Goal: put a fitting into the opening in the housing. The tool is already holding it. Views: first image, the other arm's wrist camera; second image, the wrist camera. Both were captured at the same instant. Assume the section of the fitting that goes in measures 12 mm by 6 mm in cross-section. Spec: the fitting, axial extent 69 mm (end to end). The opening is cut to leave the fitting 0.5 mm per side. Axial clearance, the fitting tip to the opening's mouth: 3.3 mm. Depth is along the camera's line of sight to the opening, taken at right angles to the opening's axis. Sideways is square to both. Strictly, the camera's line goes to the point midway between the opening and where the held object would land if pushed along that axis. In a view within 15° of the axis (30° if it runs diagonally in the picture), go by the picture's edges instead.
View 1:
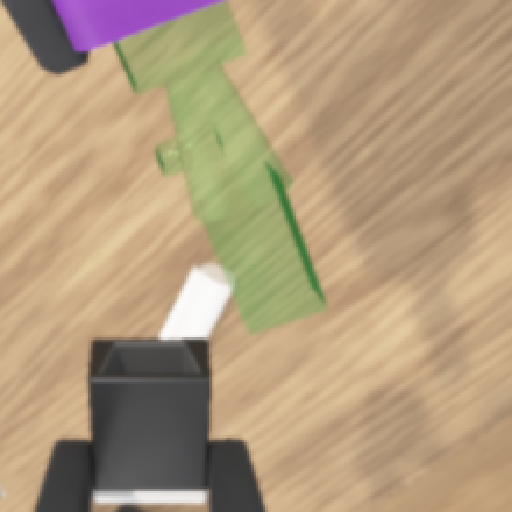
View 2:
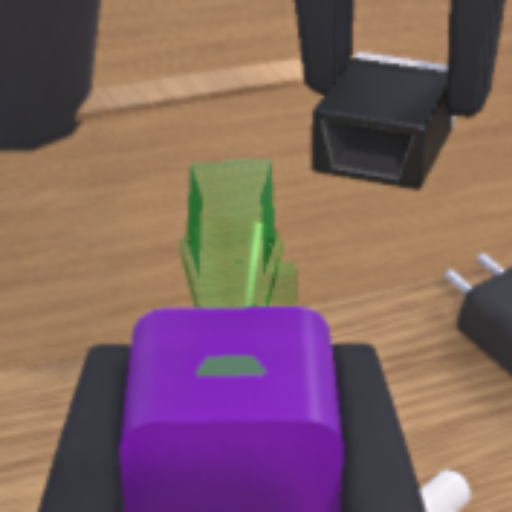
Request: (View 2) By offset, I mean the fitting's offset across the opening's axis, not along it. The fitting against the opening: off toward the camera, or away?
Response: away
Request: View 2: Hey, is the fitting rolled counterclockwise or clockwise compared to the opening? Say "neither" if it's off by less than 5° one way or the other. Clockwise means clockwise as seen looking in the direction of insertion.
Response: neither
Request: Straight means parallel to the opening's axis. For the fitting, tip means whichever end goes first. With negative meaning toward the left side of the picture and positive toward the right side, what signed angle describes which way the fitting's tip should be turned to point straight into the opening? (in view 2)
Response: +19°
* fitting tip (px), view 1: (286, 312)
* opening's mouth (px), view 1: (149, 357)
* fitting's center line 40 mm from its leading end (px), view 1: (188, 63)
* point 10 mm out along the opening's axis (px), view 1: (149, 296)
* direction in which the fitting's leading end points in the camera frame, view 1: [0.38, 0.78, 0.50]
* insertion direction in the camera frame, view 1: [0.01, 0.84, 0.55]
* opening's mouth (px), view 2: (366, 150)
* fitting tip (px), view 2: (231, 178)
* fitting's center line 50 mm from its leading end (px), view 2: (231, 385)
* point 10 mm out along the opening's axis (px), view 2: (346, 181)
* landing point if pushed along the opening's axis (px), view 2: (239, 168)
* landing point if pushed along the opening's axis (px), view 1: (285, 331)
